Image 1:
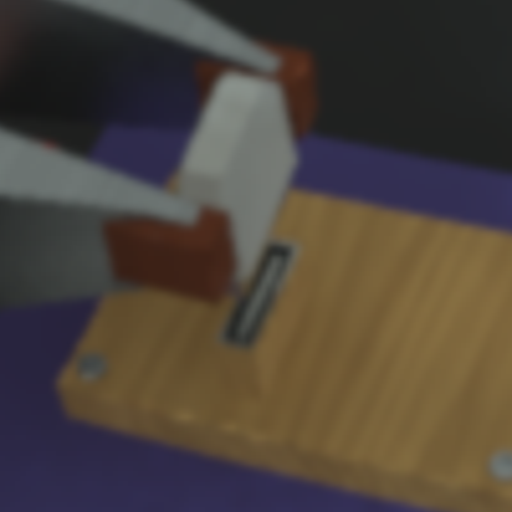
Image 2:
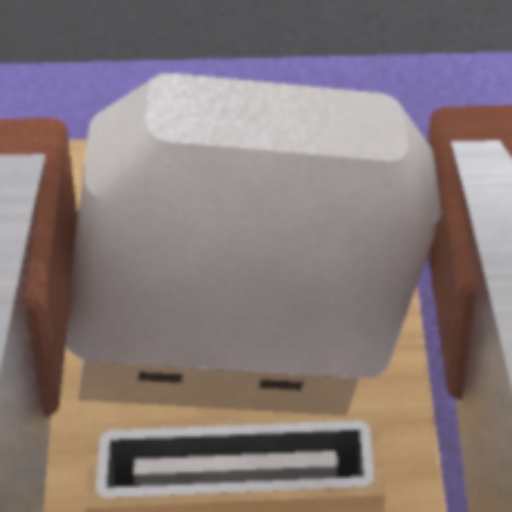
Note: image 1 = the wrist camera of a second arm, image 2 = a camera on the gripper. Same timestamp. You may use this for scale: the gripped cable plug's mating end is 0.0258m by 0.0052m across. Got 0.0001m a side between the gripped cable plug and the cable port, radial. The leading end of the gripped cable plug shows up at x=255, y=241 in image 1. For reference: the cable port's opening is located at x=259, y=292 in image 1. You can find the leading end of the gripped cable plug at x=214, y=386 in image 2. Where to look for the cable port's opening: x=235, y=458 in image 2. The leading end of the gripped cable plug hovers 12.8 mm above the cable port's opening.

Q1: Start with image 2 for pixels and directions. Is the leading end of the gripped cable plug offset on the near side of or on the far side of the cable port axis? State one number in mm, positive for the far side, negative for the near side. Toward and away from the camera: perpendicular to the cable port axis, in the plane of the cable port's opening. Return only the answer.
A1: -0.2
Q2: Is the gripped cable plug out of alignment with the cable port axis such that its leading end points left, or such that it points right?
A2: left
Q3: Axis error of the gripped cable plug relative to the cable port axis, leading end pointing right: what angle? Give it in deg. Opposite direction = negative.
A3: -9
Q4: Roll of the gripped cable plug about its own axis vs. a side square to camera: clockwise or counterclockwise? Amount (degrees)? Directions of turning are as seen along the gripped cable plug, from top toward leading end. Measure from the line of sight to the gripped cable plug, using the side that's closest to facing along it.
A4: 11° counterclockwise
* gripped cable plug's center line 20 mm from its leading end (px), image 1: x=238, y=181
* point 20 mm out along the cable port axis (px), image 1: x=249, y=223
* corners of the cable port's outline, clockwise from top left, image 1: x=269, y=242, x=295, y=247, x=249, y=345, x=222, y=339
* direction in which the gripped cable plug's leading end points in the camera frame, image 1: [0.04, 0.66, 0.75]
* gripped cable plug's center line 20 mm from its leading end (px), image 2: x=246, y=252
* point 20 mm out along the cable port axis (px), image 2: x=232, y=337
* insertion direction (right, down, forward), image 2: [-0.03, 0.80, 0.60]
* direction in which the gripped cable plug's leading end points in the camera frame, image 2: [-0.19, 0.79, 0.58]
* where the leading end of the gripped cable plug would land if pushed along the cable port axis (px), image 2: x=217, y=460
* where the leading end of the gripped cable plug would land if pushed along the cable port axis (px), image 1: x=261, y=285
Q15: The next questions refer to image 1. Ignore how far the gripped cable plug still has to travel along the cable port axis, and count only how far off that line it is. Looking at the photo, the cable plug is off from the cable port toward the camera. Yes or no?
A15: No
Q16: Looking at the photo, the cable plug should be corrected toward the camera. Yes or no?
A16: Yes
